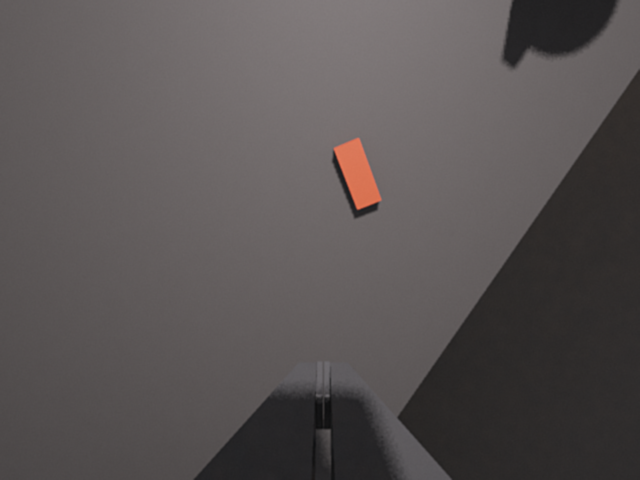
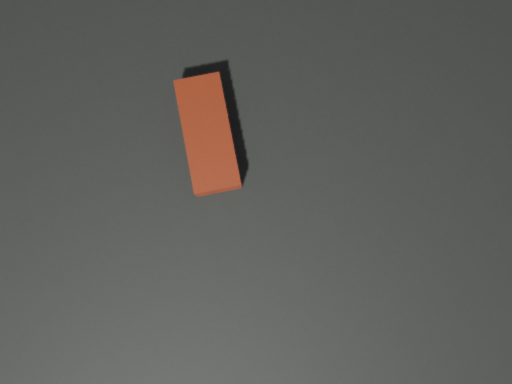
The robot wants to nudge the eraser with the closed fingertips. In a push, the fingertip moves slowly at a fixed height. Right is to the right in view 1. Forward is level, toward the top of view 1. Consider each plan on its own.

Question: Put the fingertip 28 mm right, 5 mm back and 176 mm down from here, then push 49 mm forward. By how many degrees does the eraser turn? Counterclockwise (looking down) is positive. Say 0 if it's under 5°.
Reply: 0

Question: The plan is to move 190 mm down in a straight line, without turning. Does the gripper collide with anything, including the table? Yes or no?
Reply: Yes

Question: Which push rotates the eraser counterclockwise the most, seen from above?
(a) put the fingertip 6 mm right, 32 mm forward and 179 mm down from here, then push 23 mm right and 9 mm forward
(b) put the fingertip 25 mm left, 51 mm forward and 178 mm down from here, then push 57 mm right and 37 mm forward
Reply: (a)

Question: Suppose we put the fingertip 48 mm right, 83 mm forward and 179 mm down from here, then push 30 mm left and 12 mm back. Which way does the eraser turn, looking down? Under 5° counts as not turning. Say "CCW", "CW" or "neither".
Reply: CCW

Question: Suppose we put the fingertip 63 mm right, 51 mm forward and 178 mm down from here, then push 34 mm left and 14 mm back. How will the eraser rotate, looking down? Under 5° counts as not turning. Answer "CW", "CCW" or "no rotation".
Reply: CW

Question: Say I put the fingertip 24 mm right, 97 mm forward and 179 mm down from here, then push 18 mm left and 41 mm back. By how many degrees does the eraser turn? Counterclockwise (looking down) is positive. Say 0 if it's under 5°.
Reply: 38

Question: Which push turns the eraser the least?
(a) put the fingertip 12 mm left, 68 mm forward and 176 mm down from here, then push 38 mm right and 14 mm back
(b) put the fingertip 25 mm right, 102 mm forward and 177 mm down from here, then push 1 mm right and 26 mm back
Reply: (b)

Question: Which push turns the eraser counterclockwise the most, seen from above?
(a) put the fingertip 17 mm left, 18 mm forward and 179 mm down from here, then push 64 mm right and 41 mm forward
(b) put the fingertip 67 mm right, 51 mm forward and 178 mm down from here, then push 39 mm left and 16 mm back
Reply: (a)
